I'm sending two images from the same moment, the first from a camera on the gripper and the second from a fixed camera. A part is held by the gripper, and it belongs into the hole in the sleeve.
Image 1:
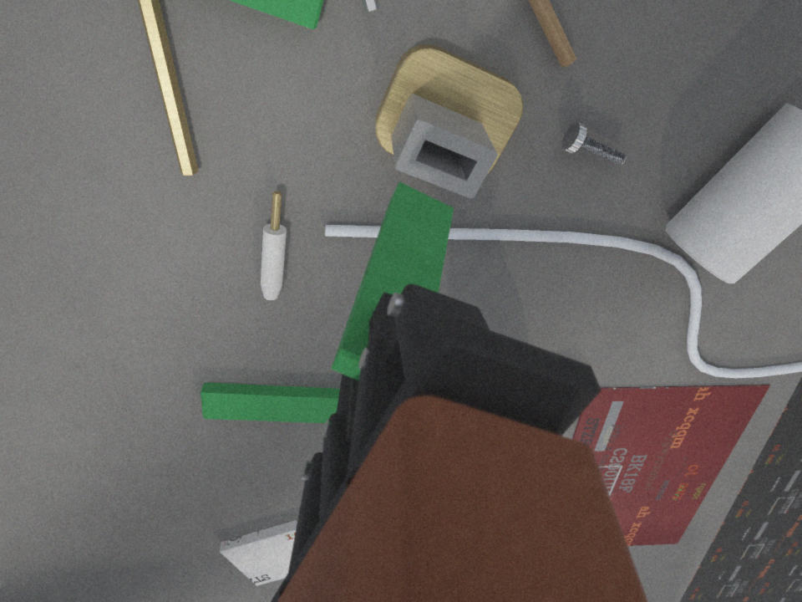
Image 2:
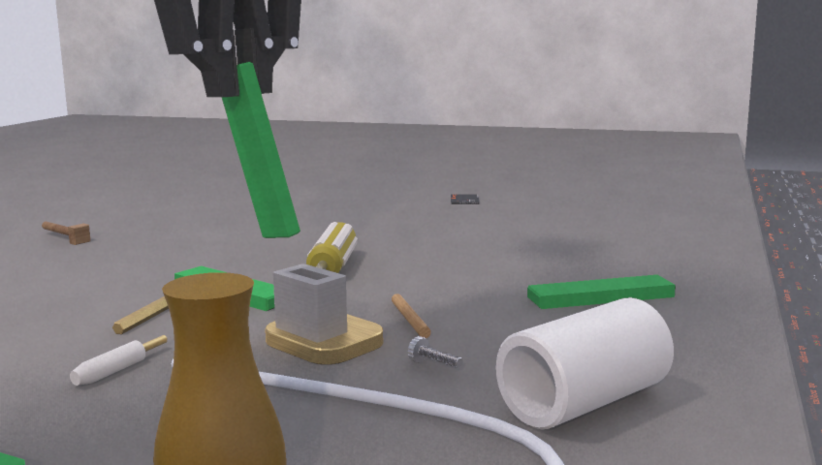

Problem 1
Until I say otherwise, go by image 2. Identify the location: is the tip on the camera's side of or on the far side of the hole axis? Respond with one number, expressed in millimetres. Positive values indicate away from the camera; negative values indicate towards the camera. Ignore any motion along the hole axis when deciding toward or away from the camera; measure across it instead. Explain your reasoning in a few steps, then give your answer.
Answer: Image 2: tip at (281, 236), hole at (309, 274)
Image 1: tip at (422, 202), hole at (446, 160)
Let g be the gap along the axis, d the offset away from image 2's camera, and s the offset to the right in image 2
s ≈ -12.2 mm
In image 2 it looks 18.7 mm out along the axis: 0.96 g + 0.28 d = 18.7
In image 1 it looks 10.2 mm out along the axis: 0.42 g - 0.9 d - 0.12 s = 10.2
Solving: g = 19.6 mm, d = -0.5 mm
So: -0.5
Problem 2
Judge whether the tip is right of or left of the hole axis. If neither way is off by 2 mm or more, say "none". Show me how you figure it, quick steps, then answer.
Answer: Tip at (281, 236), hole at (309, 274)
Gap along the axis ≈ 19.8 mm
Pushed straight in, it lands at (283, 275)
Its miss has a component of 25.3 px left
Scale that way ≈ 2.08 px/mm
Offset = 25.3 / 2.08 = 12.2 mm
So: left
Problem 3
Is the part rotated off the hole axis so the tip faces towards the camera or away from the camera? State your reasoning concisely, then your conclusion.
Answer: If it were straight, the part would be seen about 76° from end-on
It's seen about 80° from end-on
Its rear end leans 80 - 76 = 4° away from the camera, so its tip points towards the camera
So: towards
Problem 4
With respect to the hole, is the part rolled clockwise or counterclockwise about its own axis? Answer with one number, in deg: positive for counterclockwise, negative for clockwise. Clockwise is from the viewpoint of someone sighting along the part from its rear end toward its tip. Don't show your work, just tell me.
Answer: 0
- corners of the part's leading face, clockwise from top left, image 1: (401, 183), (450, 207), (442, 219), (394, 196)
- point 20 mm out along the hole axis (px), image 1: (454, 185)
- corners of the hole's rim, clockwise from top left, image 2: (288, 271), (301, 268), (330, 276), (316, 280)
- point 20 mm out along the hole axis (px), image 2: (307, 234)
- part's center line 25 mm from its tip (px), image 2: (267, 186)
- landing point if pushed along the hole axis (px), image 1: (417, 177)
